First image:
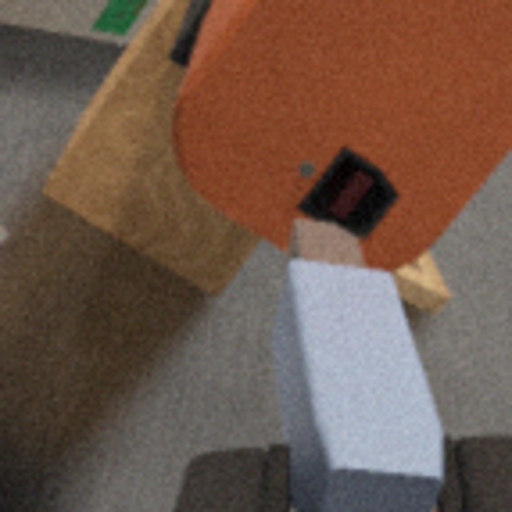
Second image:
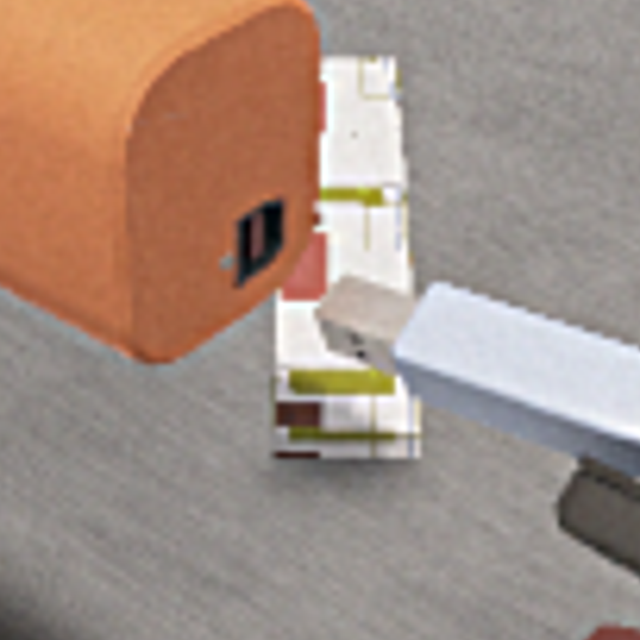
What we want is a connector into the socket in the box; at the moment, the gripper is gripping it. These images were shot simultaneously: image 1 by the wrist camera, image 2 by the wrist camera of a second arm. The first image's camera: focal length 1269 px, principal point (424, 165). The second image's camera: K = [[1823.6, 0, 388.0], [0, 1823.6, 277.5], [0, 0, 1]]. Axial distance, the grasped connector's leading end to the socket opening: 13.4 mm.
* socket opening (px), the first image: (351, 197)
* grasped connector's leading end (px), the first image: (319, 254)
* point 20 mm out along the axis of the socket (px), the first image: (354, 272)
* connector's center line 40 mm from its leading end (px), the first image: (367, 468)
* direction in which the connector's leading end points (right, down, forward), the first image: [-0.17, -0.38, 0.91]
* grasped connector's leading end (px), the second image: (334, 308)
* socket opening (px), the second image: (261, 238)
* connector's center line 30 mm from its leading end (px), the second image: (557, 387)
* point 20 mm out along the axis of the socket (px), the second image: (391, 299)
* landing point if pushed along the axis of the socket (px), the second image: (248, 267)
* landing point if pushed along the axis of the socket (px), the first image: (320, 205)
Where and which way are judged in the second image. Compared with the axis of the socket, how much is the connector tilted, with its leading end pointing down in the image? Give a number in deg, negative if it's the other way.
6
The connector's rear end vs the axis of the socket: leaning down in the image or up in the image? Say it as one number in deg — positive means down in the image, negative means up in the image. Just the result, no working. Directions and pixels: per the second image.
-6
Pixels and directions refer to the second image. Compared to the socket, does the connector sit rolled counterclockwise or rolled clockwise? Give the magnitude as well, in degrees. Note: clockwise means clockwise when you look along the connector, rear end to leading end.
counterclockwise, 23°
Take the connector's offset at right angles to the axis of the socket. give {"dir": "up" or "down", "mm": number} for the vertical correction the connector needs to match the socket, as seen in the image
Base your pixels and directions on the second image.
{"dir": "up", "mm": 3.9}
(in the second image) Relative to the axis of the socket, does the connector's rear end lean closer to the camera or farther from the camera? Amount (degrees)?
farther, 2°
